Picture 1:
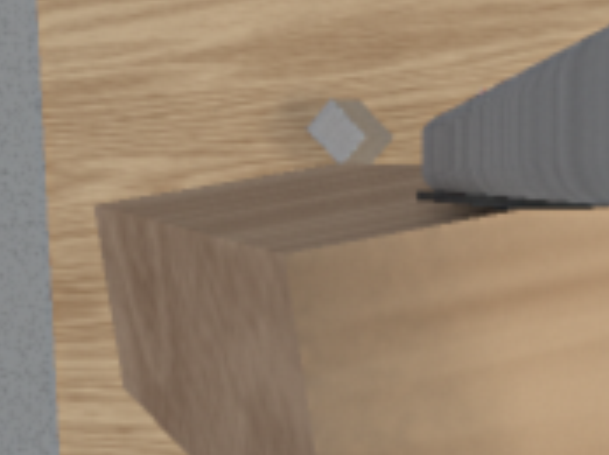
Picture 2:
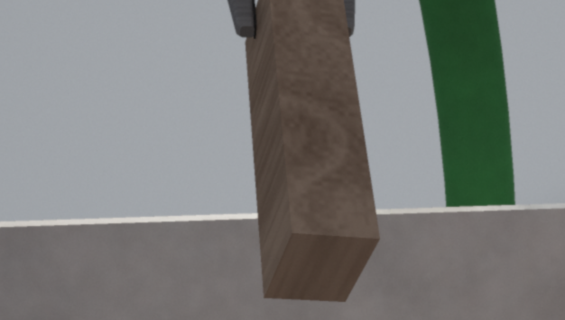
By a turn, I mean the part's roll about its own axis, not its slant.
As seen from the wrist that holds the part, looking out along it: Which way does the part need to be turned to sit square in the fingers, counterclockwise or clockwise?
clockwise
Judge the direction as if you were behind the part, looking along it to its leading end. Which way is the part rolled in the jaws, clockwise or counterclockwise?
counterclockwise
